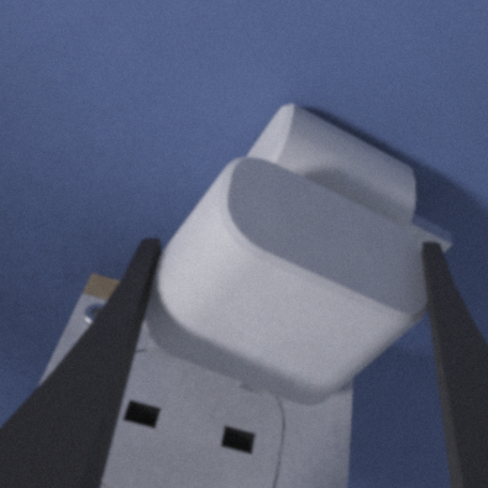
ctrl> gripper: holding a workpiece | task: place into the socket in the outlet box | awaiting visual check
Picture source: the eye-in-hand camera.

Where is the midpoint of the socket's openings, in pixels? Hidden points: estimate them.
(190, 427)
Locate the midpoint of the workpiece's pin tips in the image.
(206, 368)
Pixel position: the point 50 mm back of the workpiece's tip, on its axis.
(330, 236)
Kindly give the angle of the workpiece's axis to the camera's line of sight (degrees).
39°
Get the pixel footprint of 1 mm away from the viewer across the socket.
4.4
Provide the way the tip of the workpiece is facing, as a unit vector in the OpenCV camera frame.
[-0.55, 0.68, 0.49]
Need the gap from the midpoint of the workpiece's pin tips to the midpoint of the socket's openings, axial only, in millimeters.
10.8 mm
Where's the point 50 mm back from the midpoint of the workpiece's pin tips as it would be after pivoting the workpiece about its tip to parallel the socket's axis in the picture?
(272, 212)
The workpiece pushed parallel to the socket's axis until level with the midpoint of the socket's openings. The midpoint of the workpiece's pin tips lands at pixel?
(195, 395)
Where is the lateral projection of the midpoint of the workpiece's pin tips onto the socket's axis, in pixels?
(202, 400)
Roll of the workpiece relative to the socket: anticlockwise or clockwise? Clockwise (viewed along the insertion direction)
anticlockwise
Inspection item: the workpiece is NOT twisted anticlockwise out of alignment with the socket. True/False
False
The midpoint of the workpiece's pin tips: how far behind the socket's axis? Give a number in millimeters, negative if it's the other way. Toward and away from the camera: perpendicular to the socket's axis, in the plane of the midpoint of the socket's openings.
+7.5
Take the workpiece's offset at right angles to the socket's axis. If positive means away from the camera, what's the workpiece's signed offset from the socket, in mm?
+7.5 mm
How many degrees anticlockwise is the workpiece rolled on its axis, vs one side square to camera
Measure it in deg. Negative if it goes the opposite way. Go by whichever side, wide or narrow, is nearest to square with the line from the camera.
+29
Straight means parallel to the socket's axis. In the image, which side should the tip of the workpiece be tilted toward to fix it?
Right
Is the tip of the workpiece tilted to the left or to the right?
The tip is tilted to the left.
